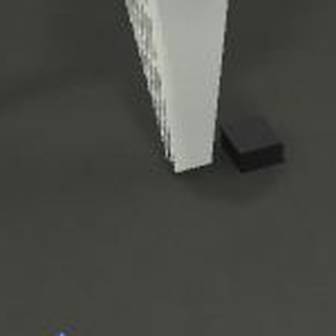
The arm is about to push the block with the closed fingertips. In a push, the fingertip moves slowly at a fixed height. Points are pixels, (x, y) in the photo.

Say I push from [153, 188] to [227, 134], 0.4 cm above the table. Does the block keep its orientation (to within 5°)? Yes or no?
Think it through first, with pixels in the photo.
In the photo, it goes mostly right.
The center of mass is at [251, 144].
The push's line passes above the center of mass.
Pushing right, above the center of mass, turns it clockwise.
Answer: No
